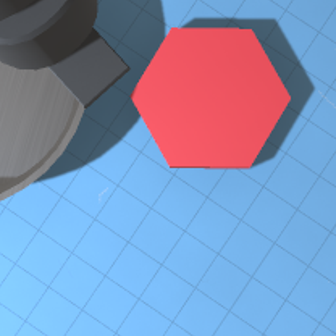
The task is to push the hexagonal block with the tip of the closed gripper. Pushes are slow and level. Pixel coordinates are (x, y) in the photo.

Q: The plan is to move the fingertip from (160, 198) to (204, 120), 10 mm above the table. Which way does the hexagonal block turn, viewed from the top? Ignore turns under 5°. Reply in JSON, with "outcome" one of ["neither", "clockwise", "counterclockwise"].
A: {"outcome": "neither"}
